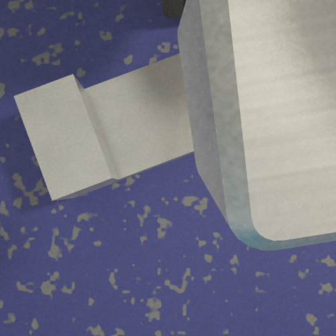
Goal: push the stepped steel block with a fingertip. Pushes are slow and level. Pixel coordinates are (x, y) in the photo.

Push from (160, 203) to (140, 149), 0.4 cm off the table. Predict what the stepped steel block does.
It slides, and turns counterclockwise by about 10° (seen from above).
